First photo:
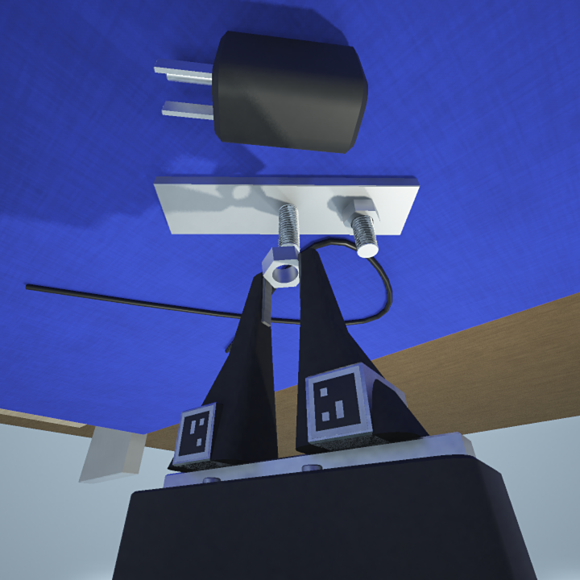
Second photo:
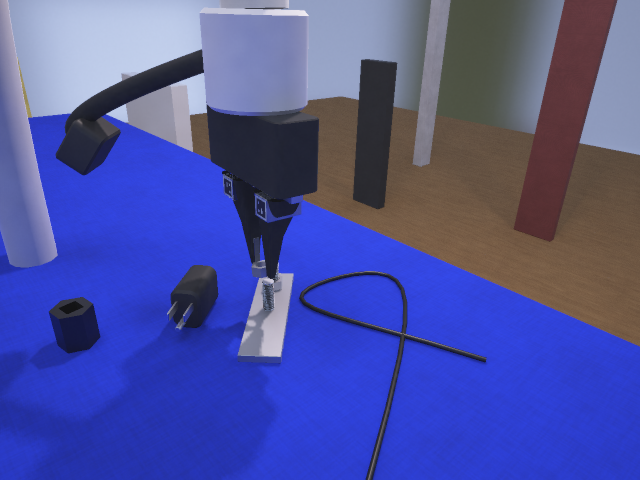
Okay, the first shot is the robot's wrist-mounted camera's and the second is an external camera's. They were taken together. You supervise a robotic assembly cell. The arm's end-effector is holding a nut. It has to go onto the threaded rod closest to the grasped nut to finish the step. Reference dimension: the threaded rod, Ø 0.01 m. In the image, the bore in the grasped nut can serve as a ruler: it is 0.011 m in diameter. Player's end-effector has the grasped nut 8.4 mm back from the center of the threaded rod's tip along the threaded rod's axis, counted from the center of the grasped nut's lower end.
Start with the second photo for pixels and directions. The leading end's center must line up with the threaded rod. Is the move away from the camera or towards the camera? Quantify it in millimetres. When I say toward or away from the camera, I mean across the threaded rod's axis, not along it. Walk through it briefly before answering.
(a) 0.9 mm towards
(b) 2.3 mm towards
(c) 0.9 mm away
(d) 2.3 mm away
The second photo: leading end at (263, 273), threaded rod at (268, 281)
The first photo: leading end at (283, 260), threaded rod at (289, 251)
Let g be the gap along the axis, d the offset away from the second photo's camera, and s the offset to the right in the second photo
s ≈ -3.7 mm
In the second photo it looks 6.1 mm out along the axis: 0.86 g + 0.51 d = 6.1
In the first photo it looks -2.7 mm across the axis (right is positive): 0.99 d + 0.11 s = -2.7
Solving: g = 8.5 mm, d = -2.3 mm
=> d
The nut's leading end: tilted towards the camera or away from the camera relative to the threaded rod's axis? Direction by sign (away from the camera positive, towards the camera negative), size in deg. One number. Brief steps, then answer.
If it were straight, the nut would be seen about 60° from end-on
It's seen about 67° from end-on
Its tail end leans 67 - 60 = 7° away from the camera, so its leading end points towards the camera
=> -7
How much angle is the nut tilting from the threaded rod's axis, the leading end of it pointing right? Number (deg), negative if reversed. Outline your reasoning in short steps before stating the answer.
Leading end at (263, 273)
10 mm back along its center line: (261, 262)
If it were straight, that would be at (262, 263)
The difference has a component of 1.2 px left
At about 1.25 px/mm, that's 1.2 / 1.25 = 1.0 mm
Its tail end leans asin(1.0 / 10) = 6° that way, so its leading end points right
=> +6
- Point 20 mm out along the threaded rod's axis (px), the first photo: (289, 286)
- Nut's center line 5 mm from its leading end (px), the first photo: (284, 268)
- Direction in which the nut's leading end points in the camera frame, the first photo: [-0.11, -0.73, 0.68]
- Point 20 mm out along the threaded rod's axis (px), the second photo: (267, 259)
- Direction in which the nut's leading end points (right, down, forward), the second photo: [0.09, 0.93, 0.35]
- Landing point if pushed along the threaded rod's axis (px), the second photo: (263, 282)
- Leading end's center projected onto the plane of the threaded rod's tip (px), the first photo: (283, 245)
